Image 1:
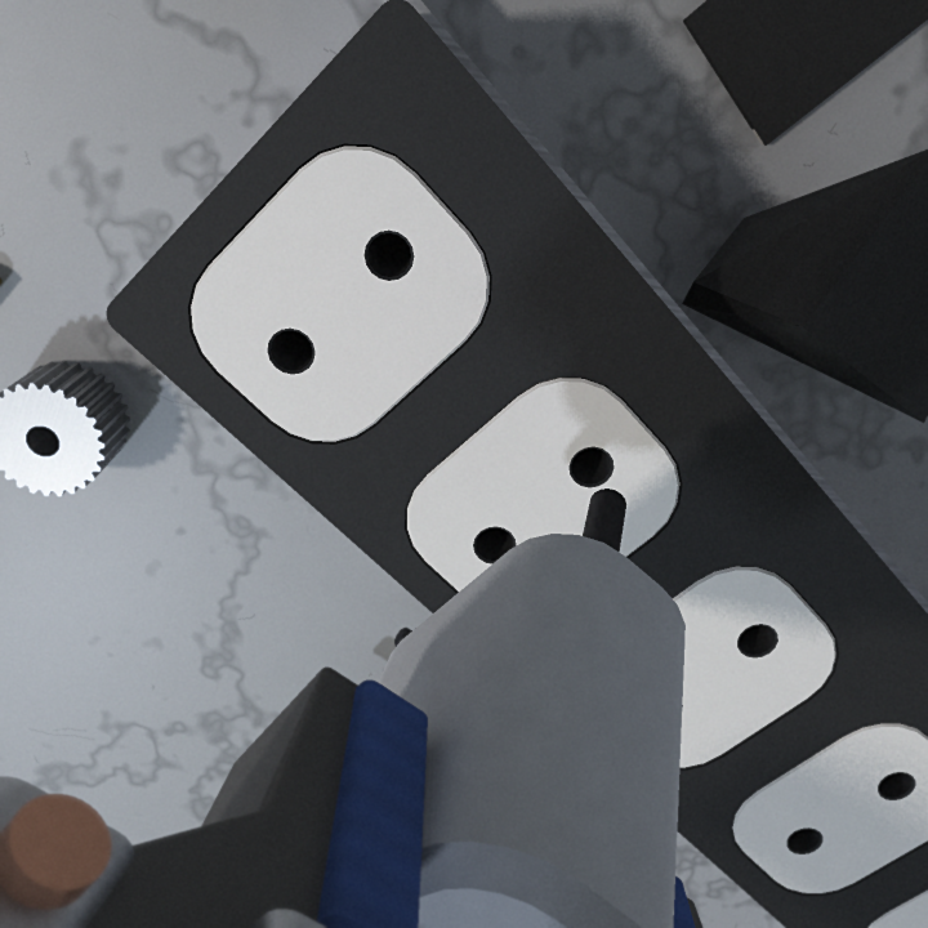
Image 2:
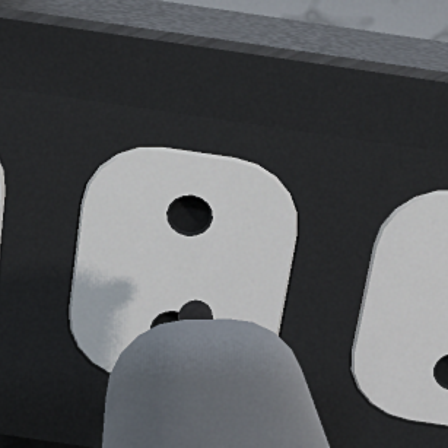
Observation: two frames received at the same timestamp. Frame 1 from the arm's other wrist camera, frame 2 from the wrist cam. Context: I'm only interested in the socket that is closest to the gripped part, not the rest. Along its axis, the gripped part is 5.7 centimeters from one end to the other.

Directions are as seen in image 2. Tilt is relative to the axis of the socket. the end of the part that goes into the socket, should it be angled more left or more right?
right

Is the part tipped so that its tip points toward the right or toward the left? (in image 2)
Its tip points toward the left.

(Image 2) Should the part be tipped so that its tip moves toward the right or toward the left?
Its tip should move toward the right.

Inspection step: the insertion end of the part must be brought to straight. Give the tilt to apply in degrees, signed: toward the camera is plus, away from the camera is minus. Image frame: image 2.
15°

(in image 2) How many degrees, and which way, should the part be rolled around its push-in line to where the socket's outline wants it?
7° clockwise.

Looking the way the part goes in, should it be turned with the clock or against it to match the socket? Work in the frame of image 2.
With it

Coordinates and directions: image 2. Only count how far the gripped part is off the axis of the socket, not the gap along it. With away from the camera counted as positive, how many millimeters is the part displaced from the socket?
3 mm

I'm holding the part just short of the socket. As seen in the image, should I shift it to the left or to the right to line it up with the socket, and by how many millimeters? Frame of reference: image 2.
To the left, 3 mm

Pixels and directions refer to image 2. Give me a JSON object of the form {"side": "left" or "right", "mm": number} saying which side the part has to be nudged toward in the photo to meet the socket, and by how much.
{"side": "left", "mm": 3}
